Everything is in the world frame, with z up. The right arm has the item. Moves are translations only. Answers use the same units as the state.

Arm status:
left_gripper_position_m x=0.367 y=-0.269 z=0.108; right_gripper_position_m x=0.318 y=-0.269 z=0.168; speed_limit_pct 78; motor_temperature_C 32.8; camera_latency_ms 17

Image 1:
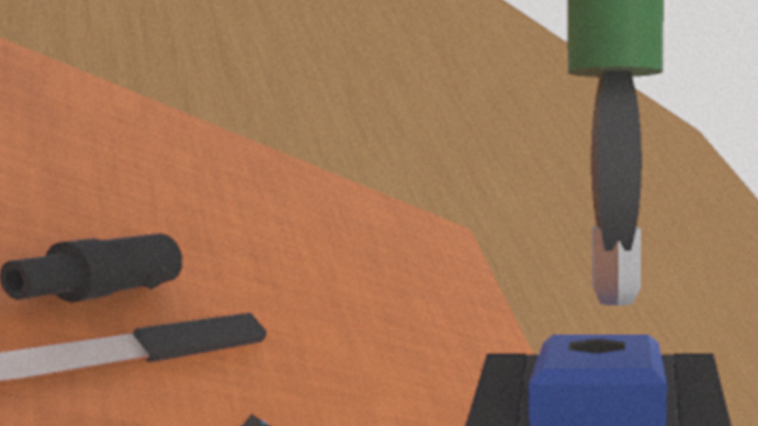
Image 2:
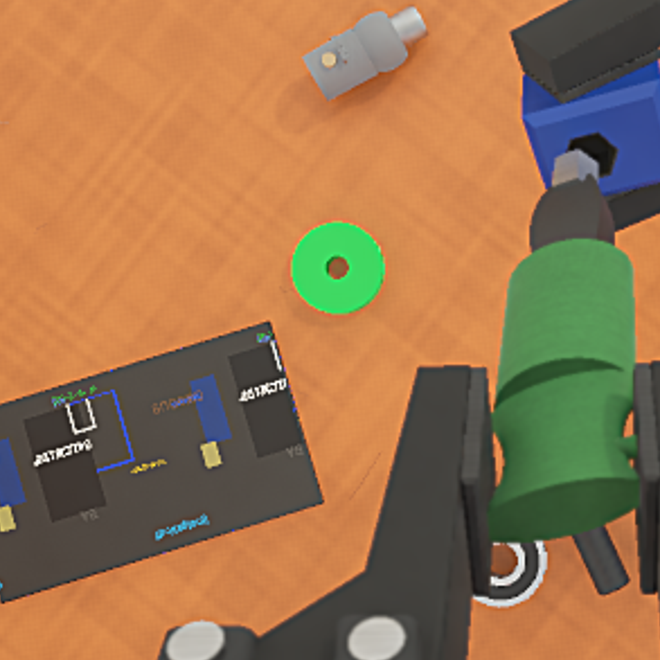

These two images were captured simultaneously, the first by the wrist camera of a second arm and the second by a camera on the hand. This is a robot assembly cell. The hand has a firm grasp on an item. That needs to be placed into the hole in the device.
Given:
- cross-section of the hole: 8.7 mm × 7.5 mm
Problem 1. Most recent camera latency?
17 ms
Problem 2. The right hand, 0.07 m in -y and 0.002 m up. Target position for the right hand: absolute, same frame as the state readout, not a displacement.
x=0.318 y=-0.339 z=0.170
